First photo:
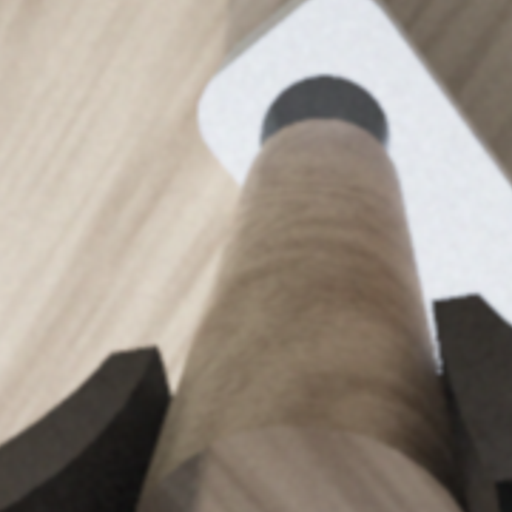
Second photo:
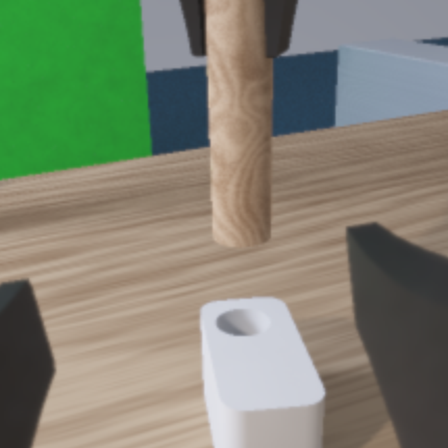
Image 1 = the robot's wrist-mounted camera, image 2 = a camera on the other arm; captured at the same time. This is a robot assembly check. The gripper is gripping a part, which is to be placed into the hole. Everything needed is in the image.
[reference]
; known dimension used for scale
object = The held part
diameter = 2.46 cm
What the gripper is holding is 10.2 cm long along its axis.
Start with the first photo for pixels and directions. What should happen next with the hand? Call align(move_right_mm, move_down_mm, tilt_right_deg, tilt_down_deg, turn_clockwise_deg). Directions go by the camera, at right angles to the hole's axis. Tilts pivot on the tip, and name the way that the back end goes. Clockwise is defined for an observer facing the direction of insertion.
align(0.0, 0.1, 0, 0, 0)
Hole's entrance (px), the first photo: [325, 141]
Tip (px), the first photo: [322, 199]
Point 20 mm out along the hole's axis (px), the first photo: [323, 166]
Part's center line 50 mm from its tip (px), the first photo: [315, 315]
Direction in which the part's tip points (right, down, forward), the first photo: [0.04, -0.39, 0.92]
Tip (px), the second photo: [242, 235]
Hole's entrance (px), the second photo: [242, 322]
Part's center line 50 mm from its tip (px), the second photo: [240, 118]
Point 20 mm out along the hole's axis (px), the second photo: [242, 282]
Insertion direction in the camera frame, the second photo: [0.05, 0.89, 0.44]
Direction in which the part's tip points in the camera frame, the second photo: [0.05, 0.89, 0.44]
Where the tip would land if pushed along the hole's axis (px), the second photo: [243, 321]
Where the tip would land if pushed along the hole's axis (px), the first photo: [325, 141]
